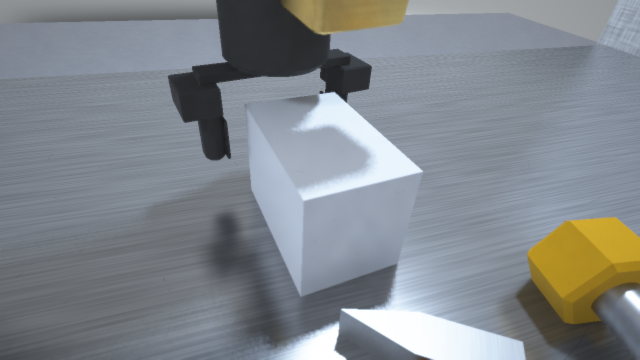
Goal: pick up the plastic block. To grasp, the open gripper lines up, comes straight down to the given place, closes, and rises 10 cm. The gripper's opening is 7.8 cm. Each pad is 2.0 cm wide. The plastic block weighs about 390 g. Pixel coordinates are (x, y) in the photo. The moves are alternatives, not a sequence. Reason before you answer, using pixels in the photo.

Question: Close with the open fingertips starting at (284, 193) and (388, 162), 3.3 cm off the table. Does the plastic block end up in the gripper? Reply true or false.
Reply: Way in: a finger hits the plastic block at (288, 151).
Answer: false

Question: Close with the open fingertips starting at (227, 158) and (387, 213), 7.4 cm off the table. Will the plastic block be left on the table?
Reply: Way in: clear.
Between the pads: nothing. They close 0.5 cm short of it.
Answer: Yes.
